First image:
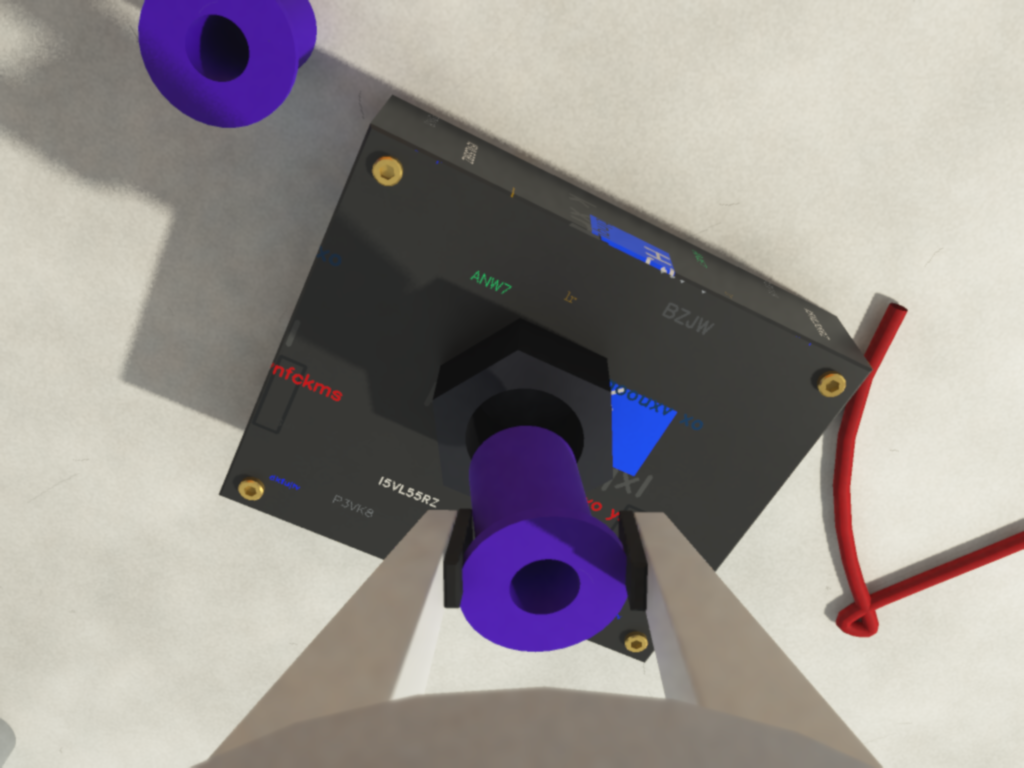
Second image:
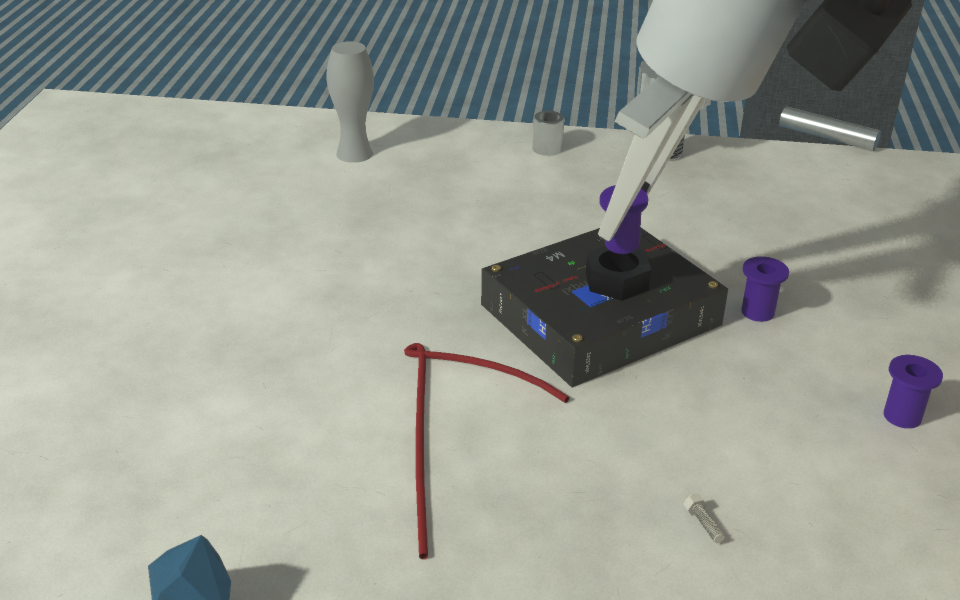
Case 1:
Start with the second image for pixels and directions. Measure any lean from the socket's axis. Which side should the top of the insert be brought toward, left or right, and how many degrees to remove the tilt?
Right, 3°

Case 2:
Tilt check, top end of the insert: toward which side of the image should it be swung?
Right

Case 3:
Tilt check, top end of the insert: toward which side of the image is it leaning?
Left

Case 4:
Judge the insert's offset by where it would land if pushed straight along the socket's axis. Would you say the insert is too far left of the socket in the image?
No

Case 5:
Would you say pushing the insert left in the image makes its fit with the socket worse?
No

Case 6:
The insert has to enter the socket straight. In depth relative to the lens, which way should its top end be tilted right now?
Away from the lens

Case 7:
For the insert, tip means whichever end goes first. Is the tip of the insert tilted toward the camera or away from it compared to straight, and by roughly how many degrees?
Away from the camera, 7°
